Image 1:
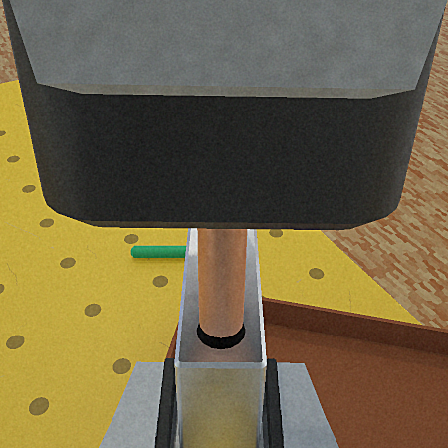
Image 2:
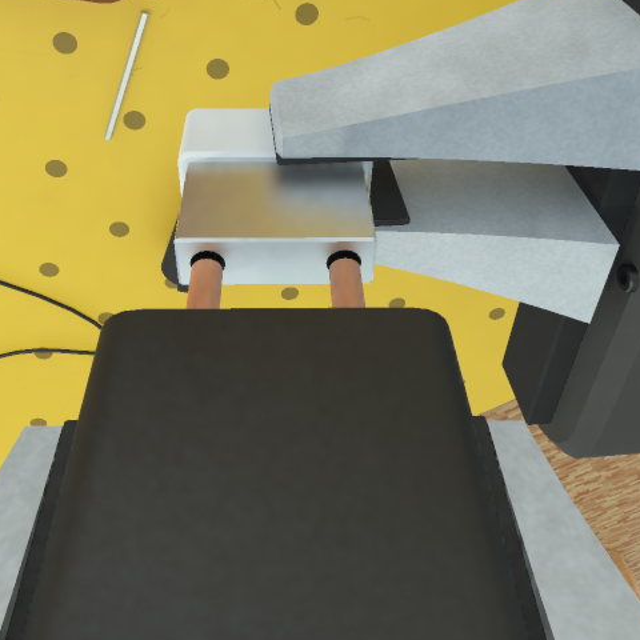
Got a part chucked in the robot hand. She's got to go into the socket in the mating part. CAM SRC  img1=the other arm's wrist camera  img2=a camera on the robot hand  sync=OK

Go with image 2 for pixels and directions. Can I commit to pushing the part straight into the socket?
Yes. It's lined up and straight, so push it straight in.

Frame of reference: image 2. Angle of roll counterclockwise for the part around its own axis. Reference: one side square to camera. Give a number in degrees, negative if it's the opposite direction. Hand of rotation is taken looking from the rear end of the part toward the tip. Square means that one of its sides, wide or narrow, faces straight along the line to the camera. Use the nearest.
0

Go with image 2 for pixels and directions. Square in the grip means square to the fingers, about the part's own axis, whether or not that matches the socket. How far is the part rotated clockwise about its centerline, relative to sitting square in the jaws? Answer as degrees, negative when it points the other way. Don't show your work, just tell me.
0
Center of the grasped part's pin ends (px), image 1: [221, 262]
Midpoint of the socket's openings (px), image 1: [221, 267]
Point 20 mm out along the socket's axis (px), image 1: [223, 108]
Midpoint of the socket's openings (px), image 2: [275, 263]
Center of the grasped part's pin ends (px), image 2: [276, 267]
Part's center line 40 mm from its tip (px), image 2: [276, 562]
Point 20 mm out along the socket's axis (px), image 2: [276, 380]
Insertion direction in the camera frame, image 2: [-0.02, -0.60, 0.80]
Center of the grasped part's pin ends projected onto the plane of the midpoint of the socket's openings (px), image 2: [275, 263]
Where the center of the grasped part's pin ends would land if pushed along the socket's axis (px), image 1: [221, 267]
